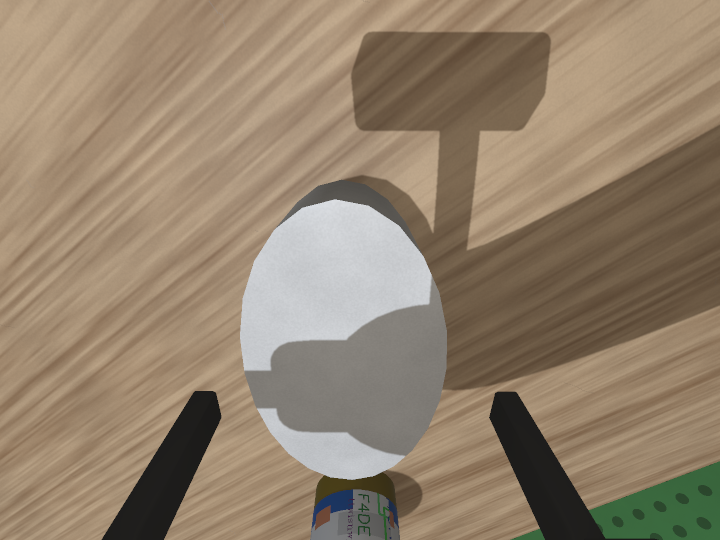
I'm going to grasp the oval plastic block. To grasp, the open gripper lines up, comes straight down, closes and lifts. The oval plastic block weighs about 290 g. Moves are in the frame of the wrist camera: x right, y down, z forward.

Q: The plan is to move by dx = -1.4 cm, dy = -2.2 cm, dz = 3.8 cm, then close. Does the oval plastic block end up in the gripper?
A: Yes

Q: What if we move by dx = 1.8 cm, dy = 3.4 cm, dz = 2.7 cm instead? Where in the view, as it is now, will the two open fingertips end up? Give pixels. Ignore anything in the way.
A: (284, 454) and (506, 454)

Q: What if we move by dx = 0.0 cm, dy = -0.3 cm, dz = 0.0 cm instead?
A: (219, 397) and (491, 398)

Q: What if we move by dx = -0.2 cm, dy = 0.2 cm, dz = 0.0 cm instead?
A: (214, 409) and (487, 410)

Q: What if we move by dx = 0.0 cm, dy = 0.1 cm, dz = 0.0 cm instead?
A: (219, 407) and (491, 407)

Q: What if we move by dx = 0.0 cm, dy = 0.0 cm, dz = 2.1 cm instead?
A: (240, 384) and (471, 384)

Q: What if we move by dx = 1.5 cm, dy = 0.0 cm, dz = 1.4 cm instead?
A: (269, 390) and (512, 390)
